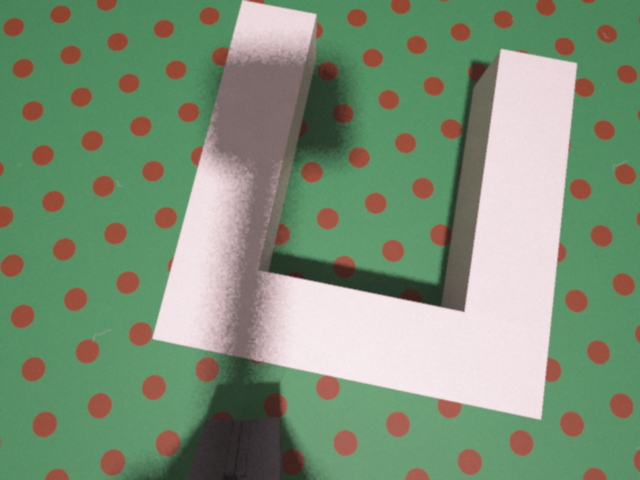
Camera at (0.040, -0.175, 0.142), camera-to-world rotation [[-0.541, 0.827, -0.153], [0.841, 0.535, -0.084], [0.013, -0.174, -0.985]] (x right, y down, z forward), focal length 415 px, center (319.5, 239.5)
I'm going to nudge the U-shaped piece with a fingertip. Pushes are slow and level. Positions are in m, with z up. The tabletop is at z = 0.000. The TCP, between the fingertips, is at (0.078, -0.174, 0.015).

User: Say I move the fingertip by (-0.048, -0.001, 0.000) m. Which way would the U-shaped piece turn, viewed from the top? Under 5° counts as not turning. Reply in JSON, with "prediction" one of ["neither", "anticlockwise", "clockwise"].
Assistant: {"prediction": "neither"}

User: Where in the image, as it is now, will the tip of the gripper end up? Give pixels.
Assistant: (331, 287)

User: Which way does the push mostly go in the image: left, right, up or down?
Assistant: up

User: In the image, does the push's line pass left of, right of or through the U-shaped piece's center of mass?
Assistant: Through it
